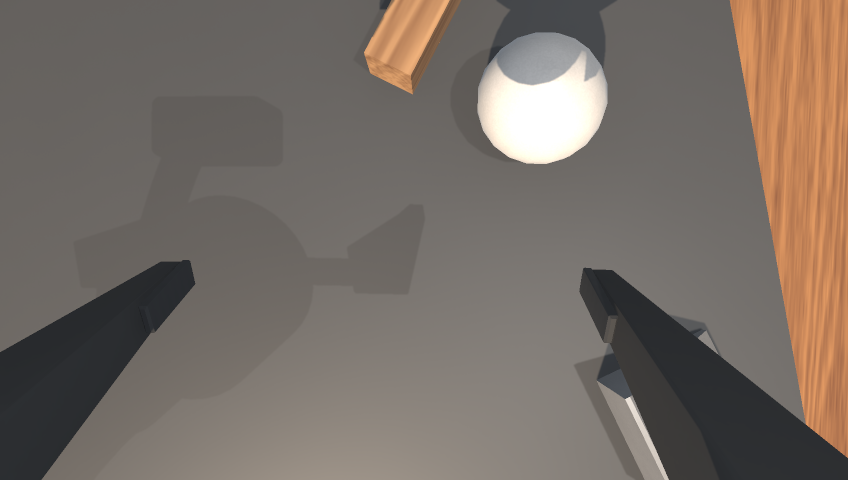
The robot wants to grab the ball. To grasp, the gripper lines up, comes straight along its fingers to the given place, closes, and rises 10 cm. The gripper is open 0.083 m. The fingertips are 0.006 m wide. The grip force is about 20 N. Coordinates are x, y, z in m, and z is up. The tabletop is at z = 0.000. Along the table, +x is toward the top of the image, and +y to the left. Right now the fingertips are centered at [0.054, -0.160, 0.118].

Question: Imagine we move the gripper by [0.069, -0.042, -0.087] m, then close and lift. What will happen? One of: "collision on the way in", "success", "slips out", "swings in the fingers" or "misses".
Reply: success

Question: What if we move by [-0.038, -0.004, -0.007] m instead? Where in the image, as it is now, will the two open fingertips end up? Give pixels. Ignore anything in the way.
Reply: [220, 439] and [591, 449]

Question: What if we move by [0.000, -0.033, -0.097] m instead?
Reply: [387, 272] and [591, 275]

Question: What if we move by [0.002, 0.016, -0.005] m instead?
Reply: [136, 264] and [503, 271]

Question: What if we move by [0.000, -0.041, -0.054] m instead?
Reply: [398, 271] and [657, 276]
